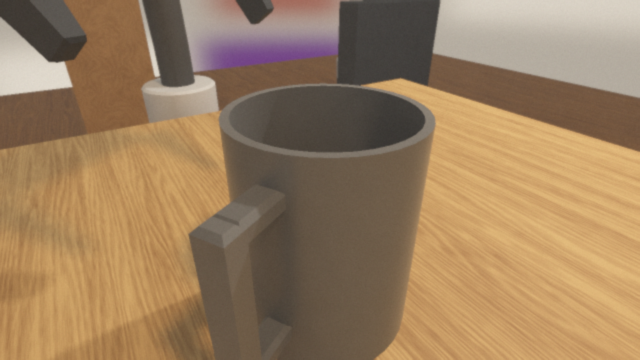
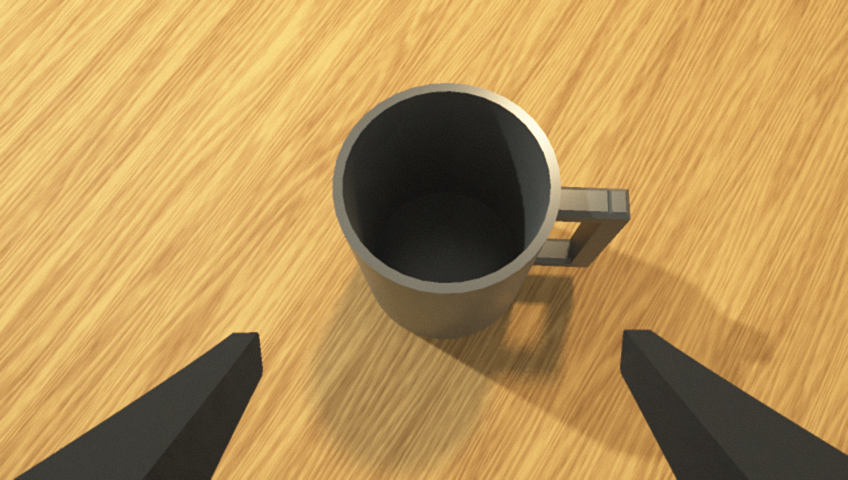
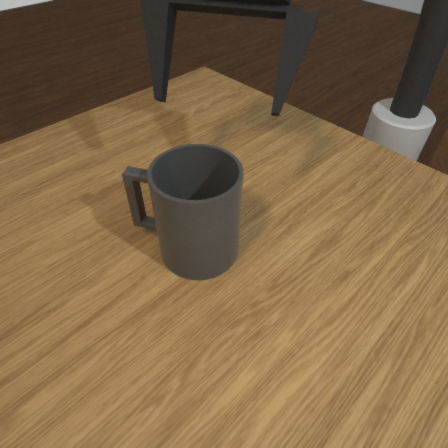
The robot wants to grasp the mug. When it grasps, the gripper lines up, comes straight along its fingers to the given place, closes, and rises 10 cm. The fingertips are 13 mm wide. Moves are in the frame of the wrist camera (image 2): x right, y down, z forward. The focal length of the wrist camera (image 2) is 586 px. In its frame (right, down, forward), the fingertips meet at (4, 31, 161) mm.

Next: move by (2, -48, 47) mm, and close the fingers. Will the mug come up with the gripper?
Yes

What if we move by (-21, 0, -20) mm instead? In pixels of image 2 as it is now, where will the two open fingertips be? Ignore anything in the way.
(151, 367) and (560, 365)

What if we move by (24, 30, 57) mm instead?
(367, 404) and (634, 403)

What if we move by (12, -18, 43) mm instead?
(330, 278) and (614, 275)

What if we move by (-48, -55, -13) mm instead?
(59, 147) and (448, 141)

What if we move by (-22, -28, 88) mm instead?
(266, 246) and (499, 244)

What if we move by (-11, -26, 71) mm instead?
(284, 253) and (534, 250)
